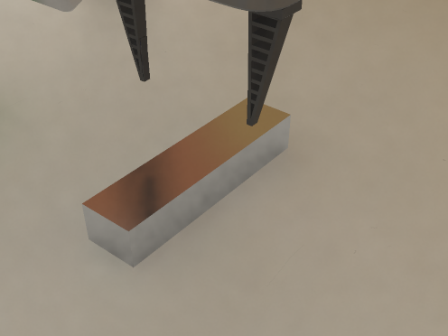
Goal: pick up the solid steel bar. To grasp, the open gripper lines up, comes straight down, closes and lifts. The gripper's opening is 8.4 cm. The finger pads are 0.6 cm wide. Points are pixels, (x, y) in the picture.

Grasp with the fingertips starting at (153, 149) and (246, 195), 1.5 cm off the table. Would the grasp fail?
No
